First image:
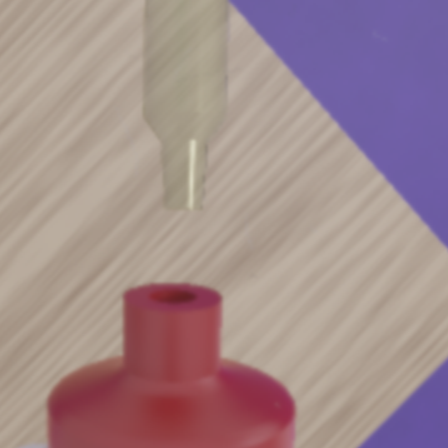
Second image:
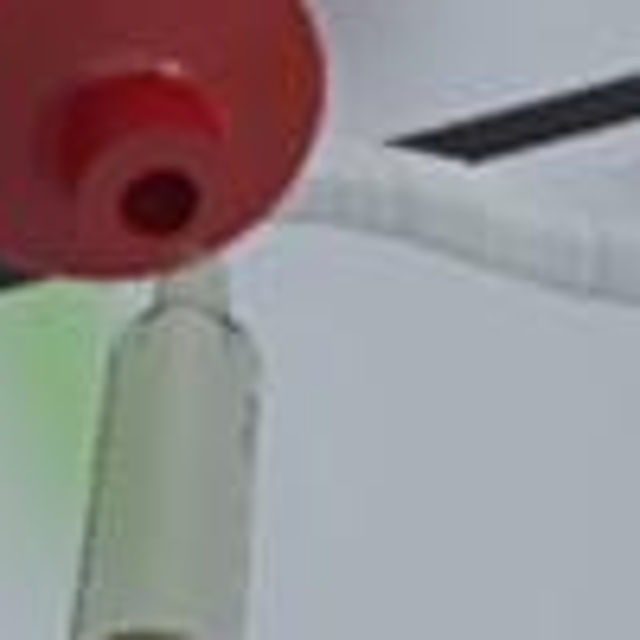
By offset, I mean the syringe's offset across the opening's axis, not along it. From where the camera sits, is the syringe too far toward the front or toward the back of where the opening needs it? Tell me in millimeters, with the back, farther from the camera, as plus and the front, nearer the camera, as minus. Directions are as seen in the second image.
-1.0 mm

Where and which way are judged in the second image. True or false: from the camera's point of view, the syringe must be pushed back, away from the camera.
True

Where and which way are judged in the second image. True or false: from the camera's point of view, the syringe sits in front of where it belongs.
True

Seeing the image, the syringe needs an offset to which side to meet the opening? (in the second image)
The left

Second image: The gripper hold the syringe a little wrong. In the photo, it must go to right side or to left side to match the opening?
Left side

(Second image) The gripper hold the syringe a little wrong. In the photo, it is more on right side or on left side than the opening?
Right side

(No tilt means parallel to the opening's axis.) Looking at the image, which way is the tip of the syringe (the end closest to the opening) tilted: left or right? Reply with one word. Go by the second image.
right

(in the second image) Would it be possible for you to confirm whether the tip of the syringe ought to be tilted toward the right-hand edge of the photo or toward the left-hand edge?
It ought to be tilted toward the left-hand edge.

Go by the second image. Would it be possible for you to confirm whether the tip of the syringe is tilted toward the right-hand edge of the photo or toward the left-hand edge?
It is tilted toward the right-hand edge.
